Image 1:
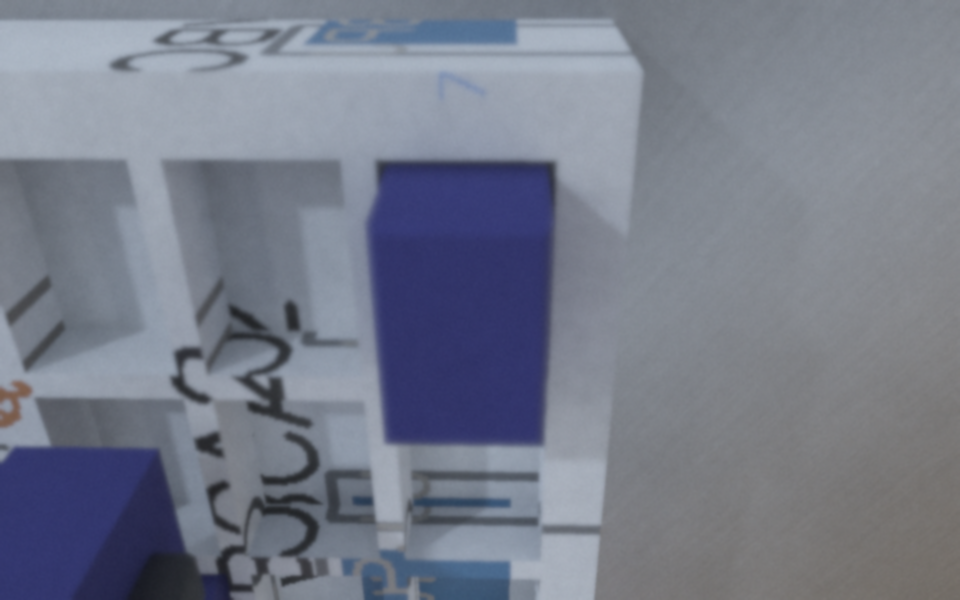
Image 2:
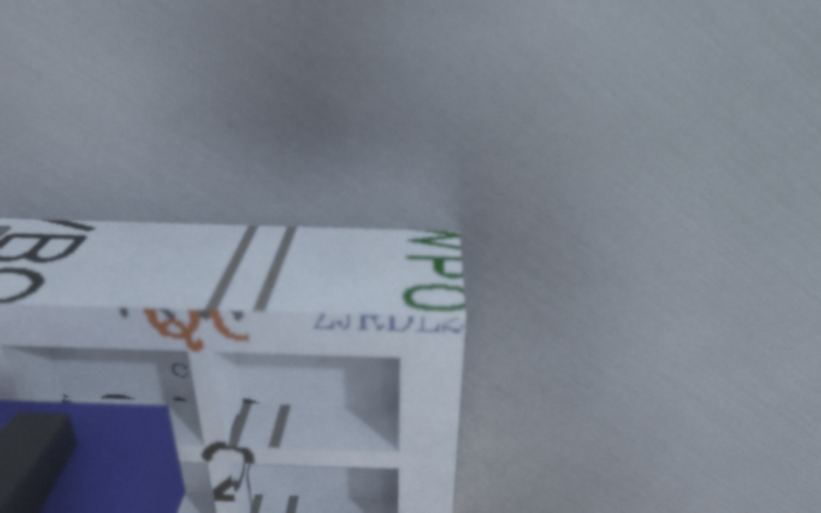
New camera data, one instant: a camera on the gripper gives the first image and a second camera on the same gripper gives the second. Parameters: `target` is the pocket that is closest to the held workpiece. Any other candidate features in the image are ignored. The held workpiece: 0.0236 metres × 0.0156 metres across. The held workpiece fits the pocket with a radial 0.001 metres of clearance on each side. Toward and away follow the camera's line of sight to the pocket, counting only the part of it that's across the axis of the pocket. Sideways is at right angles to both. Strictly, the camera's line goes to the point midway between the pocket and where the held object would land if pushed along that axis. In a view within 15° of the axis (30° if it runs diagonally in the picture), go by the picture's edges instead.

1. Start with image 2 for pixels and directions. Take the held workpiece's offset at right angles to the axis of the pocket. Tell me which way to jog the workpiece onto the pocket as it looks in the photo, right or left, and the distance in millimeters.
Left, 1.4 millimeters
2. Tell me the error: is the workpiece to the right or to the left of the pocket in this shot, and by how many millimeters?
To the right, 1.4 millimeters
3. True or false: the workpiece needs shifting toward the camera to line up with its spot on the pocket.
True
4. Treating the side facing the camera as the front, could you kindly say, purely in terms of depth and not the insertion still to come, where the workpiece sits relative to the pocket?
Behind it
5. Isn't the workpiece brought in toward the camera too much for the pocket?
No
